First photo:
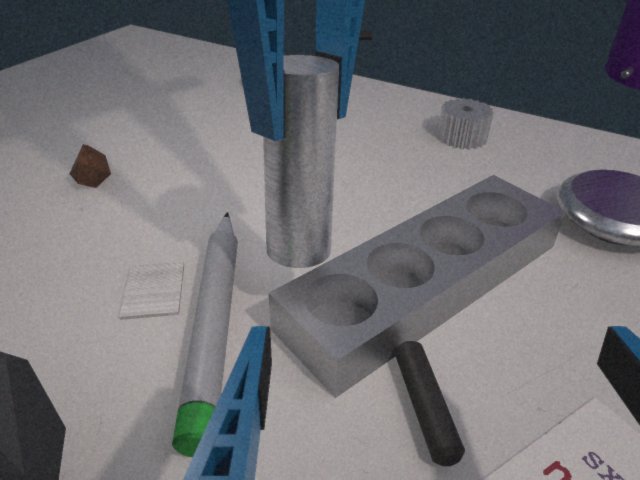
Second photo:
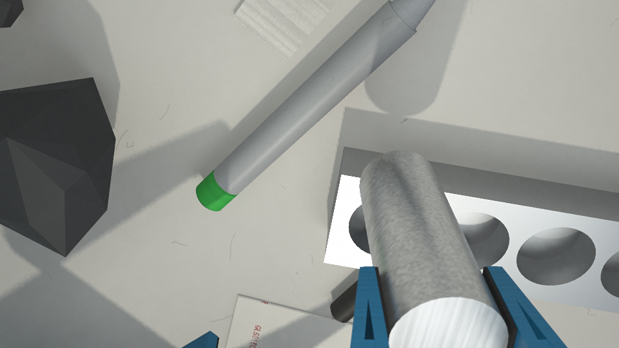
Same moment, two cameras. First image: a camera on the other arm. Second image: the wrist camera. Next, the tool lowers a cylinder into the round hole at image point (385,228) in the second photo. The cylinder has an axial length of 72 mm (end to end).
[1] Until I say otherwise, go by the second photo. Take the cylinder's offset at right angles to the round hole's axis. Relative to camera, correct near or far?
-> Far
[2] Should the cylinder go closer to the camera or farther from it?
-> Farther
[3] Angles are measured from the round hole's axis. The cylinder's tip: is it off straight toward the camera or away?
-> Away, by 3.4°.
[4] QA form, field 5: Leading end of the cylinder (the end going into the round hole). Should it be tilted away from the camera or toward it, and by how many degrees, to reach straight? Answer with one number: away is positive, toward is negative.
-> -3.4°
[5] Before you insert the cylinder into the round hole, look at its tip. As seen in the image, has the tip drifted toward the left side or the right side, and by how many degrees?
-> The left side, 6.1 degrees
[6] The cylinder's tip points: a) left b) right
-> a
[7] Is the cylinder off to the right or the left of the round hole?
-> It's off to the right.
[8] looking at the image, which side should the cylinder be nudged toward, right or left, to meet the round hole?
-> left
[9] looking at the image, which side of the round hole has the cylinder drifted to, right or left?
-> right
